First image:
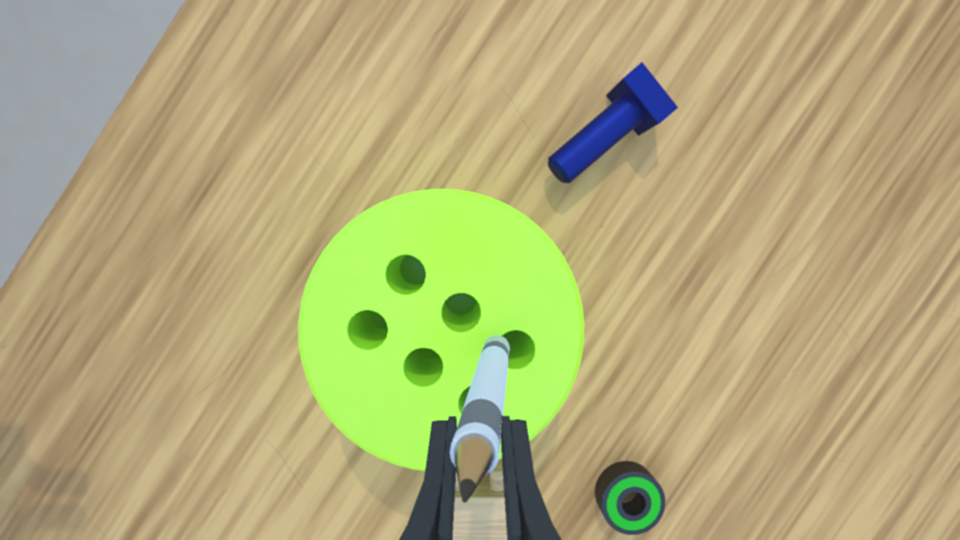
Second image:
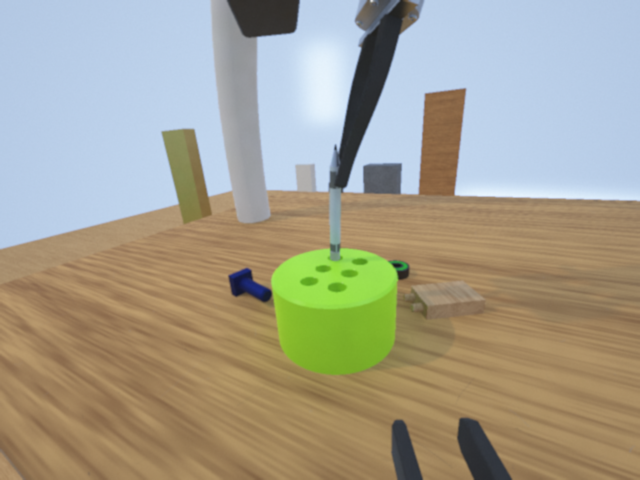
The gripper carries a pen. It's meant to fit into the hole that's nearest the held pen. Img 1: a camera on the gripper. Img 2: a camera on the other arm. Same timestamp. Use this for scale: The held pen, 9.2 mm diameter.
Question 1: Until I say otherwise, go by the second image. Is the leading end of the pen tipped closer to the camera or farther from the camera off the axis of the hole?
Farther
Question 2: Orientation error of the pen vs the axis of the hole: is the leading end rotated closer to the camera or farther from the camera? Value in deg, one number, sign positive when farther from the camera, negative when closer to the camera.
7
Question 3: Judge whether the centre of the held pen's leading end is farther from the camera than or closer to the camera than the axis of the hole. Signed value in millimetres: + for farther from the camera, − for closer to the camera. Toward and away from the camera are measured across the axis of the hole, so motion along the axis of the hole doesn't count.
-7.2
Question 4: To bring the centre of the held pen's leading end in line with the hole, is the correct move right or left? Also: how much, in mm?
0.4 mm right
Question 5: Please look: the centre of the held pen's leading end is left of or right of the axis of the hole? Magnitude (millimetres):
0.4 mm left
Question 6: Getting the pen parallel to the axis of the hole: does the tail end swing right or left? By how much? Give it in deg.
3° left
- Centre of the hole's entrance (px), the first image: x=515, y=349
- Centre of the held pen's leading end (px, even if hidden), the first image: x=496, y=347
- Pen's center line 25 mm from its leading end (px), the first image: x=492, y=366
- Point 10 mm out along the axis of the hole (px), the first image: x=519, y=356
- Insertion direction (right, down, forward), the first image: [-0.05, -0.06, 1.00]
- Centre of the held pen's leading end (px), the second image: x=335, y=259
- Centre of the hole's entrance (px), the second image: x=335, y=257
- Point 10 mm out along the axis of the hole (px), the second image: x=334, y=247
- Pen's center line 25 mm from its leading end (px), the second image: x=335, y=234
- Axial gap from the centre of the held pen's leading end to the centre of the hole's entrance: 1.8 mm
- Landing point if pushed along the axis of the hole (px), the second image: x=335, y=260
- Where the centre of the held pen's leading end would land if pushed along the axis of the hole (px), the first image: x=496, y=346
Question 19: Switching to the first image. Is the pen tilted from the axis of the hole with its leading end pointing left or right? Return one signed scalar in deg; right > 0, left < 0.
7
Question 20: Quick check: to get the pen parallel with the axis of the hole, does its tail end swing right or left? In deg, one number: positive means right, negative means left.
7
